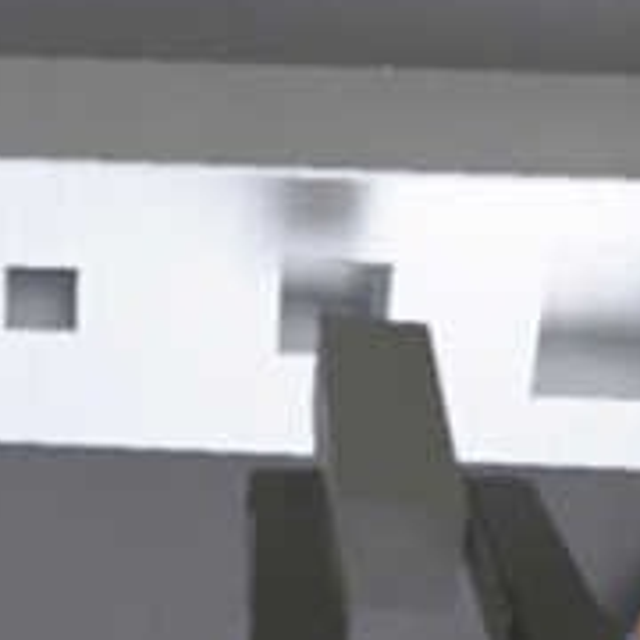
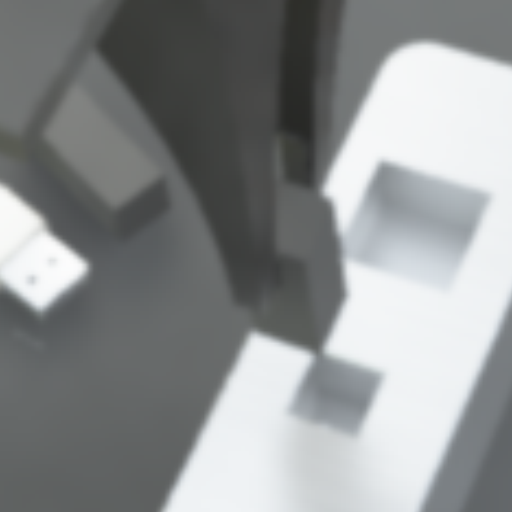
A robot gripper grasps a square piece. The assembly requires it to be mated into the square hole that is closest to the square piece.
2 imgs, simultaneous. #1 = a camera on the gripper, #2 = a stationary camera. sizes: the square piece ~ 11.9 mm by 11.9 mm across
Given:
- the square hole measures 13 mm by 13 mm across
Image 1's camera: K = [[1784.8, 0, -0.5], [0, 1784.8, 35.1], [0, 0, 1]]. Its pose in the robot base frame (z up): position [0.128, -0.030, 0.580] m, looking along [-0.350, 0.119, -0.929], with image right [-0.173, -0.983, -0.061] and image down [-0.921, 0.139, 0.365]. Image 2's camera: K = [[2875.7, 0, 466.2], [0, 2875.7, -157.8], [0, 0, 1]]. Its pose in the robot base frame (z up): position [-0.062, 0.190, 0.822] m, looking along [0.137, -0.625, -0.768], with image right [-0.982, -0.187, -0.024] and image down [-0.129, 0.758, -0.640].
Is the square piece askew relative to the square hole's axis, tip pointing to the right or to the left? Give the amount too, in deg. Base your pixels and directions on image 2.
Right, 1 degree
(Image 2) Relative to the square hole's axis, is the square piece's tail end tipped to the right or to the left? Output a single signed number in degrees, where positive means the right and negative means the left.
-1
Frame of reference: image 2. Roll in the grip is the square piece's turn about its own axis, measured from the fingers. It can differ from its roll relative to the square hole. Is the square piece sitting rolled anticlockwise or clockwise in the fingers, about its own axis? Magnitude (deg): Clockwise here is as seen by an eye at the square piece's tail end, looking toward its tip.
0 degrees
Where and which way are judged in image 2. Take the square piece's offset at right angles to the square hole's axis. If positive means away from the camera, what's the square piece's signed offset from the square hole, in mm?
+3.4 mm
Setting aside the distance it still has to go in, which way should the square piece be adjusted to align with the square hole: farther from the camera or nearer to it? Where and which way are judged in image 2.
Nearer
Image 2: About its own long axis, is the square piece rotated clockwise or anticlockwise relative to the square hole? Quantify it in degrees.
0 degrees
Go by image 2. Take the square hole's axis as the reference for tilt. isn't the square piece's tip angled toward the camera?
no
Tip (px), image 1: [369, 365]
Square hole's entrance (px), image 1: [334, 310]
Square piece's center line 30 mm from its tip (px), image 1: [392, 538]
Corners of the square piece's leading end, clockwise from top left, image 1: [318, 314], [430, 321], [419, 415], [310, 407]
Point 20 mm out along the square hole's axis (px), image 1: [354, 402]
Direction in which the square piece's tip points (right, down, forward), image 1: [0.12, -0.37, 0.92]
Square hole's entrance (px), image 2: [335, 391]
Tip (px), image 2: [302, 315]
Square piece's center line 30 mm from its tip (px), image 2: [286, 226]
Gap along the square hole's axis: 20.4 mm
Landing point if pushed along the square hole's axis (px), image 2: [310, 377]
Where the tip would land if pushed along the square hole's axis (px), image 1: [346, 273]
